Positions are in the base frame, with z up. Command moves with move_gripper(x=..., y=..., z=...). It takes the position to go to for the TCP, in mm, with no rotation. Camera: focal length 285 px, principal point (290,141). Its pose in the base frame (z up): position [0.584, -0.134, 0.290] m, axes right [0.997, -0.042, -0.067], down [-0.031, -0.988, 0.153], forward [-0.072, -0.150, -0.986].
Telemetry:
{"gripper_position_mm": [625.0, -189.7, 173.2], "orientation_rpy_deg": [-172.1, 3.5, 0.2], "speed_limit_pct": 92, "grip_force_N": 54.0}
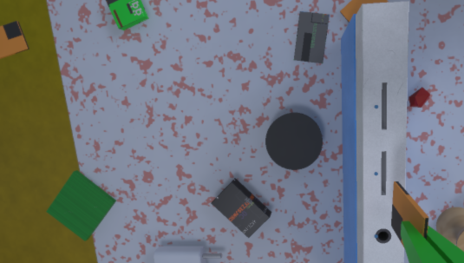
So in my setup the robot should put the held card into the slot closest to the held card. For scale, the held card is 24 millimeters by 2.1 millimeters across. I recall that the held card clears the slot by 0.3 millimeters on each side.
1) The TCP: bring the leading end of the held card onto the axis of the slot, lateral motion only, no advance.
move_gripper(x=624.2, y=-179.1, z=173.2)
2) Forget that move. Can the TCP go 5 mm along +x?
move_gripper(x=630.0, y=-189.7, z=173.2)
